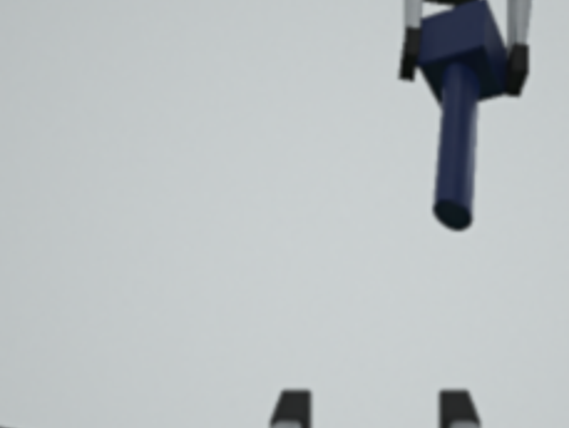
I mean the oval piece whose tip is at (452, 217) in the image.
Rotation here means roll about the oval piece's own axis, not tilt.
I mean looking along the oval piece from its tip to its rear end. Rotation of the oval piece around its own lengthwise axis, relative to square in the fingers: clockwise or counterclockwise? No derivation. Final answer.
Counterclockwise
